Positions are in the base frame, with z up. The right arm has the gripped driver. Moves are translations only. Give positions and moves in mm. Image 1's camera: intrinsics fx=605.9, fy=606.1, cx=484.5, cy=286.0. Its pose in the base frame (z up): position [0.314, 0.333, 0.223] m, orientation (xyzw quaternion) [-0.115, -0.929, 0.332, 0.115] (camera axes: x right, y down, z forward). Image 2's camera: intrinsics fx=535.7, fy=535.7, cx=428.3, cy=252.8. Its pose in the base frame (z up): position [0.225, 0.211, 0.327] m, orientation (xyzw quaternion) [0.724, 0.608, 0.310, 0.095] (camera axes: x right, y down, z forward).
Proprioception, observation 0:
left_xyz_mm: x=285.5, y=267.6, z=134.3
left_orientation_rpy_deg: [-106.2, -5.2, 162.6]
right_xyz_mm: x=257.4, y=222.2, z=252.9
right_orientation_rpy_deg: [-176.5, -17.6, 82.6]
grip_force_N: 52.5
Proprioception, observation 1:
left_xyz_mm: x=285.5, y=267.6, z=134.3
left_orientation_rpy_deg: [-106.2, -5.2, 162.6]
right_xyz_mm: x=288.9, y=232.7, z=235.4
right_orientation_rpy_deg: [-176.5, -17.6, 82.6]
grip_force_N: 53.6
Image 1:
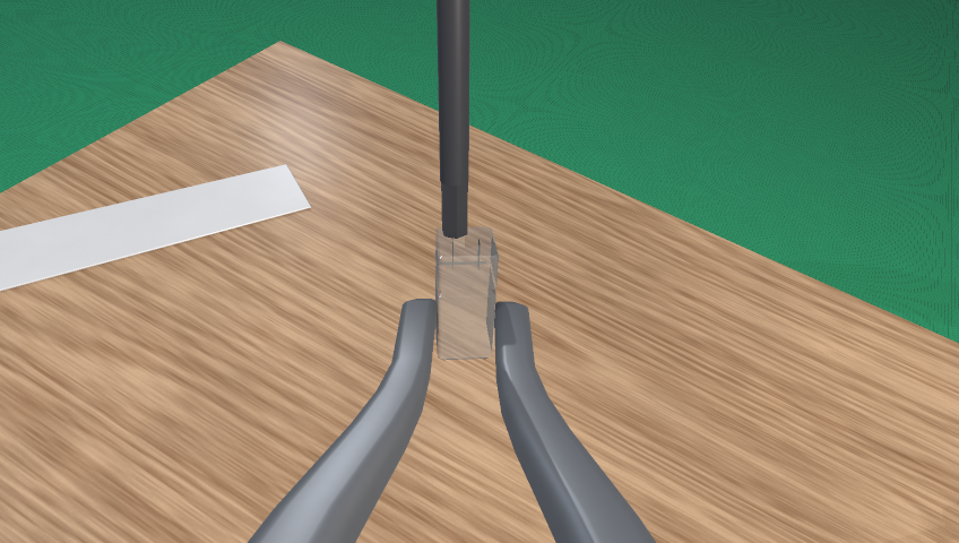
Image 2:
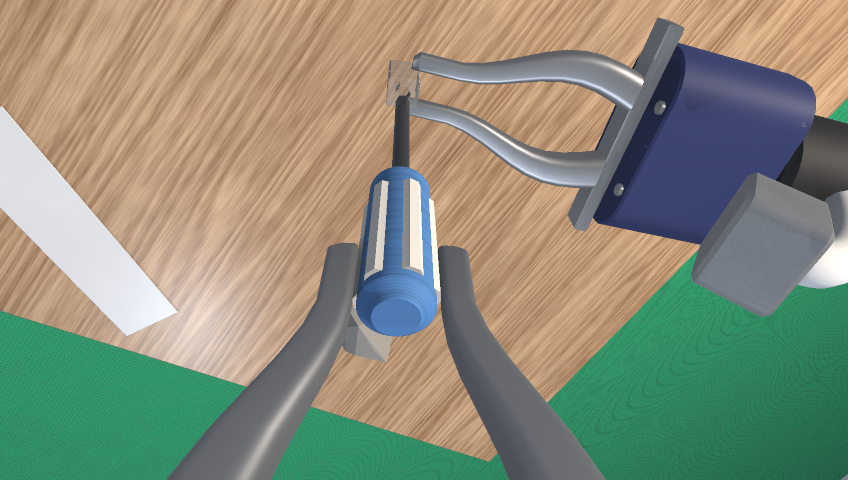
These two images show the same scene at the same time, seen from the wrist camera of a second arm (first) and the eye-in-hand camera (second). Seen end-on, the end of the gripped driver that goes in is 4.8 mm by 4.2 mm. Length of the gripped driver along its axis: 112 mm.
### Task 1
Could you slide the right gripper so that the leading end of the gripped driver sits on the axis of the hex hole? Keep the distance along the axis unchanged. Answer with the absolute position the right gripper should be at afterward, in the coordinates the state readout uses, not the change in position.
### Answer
x=286.9, y=233.1, z=235.5
